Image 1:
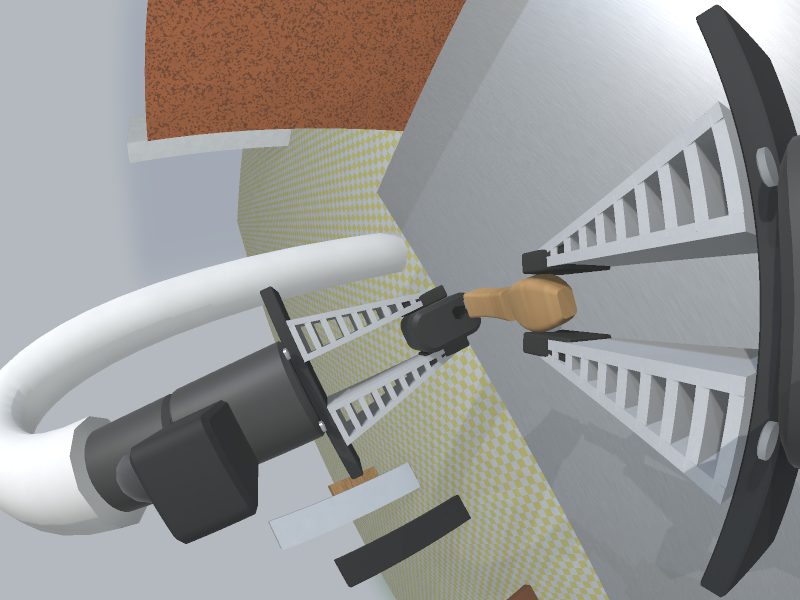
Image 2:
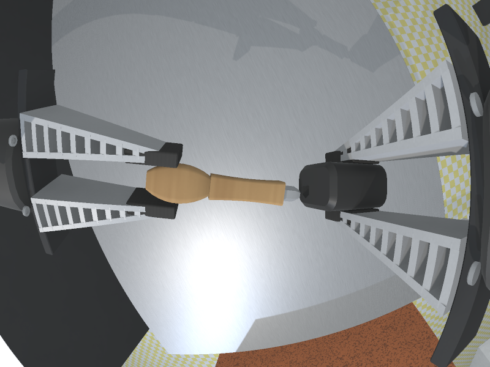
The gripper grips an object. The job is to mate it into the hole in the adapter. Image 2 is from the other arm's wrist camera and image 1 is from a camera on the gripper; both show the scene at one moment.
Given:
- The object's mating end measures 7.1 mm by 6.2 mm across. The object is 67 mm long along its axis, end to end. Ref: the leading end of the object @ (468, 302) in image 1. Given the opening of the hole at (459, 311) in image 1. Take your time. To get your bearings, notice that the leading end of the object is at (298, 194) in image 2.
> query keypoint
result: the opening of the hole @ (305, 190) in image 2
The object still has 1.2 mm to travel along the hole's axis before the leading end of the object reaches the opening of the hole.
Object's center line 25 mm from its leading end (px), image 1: (495, 302)
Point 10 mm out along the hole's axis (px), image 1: (468, 310)
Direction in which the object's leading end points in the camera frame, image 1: [-0.23, 0.01, 0.97]
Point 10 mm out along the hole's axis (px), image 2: (284, 190)
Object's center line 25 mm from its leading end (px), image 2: (245, 189)
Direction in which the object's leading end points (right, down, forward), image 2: [0.97, 0.10, 0.20]
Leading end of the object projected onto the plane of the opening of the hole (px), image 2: (300, 194)
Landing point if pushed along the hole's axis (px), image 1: (467, 302)
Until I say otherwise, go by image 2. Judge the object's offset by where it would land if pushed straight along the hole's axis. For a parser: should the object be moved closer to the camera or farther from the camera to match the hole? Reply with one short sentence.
It should be moved closer to the camera.
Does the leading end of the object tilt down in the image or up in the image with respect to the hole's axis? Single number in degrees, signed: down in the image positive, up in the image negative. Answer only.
+5.7
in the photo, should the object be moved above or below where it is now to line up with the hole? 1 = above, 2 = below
1
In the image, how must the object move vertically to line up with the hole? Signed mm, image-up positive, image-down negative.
+1.9 mm
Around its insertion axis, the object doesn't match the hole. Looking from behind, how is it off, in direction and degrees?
Clockwise by 5.7°
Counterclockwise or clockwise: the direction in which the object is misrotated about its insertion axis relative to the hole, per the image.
clockwise
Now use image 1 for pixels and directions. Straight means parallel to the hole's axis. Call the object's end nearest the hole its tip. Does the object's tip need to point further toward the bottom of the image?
Yes
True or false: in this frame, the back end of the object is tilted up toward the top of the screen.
False
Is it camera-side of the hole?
No.
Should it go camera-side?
Yes.
